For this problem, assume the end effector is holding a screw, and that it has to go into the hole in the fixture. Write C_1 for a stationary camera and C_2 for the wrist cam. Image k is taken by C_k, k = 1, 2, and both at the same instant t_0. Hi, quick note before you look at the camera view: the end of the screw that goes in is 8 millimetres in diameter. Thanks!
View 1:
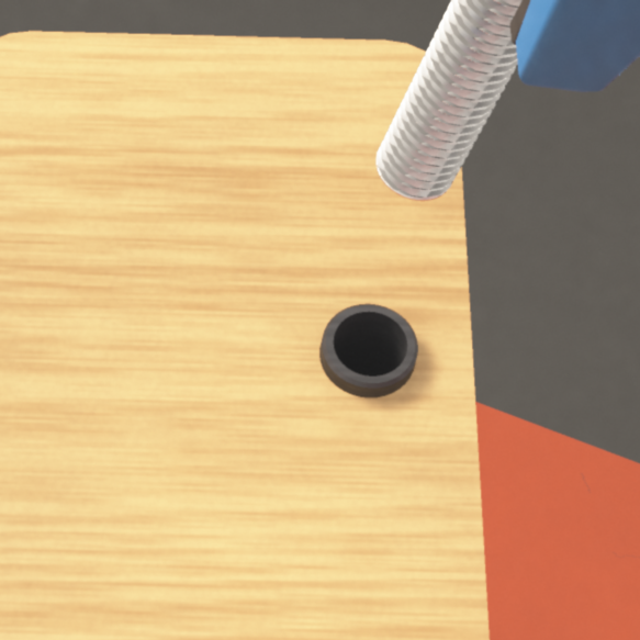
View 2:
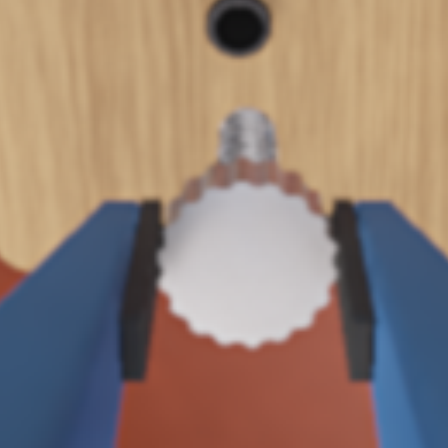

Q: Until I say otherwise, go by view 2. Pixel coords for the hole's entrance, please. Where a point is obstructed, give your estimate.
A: [239, 28]
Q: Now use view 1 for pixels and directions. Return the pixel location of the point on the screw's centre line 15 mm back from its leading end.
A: [463, 73]
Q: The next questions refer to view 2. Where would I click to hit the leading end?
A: [247, 133]
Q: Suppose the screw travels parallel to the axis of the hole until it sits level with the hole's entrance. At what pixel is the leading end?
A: [239, 28]
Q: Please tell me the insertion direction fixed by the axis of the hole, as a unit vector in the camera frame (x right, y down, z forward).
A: [-0.04, -0.55, 0.83]
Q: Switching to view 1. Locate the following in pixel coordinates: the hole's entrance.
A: [370, 343]
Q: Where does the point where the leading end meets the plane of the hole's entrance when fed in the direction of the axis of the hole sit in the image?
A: [370, 343]
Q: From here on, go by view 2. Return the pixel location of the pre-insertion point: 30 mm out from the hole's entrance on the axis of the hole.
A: [246, 117]
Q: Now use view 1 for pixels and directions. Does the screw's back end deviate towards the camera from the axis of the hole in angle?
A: no
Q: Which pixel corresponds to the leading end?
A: [413, 169]
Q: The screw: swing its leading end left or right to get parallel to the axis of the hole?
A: right
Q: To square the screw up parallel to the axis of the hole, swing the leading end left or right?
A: right
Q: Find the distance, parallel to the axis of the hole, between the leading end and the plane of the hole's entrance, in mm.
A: 34.8 mm
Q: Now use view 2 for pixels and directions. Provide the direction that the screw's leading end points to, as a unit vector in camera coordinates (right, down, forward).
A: [0.00, -0.41, 0.91]
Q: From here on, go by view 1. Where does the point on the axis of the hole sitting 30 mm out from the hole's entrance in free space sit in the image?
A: [407, 196]
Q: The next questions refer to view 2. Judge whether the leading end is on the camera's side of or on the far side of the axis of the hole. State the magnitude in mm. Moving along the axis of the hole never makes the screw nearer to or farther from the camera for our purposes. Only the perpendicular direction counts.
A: 0.0 mm
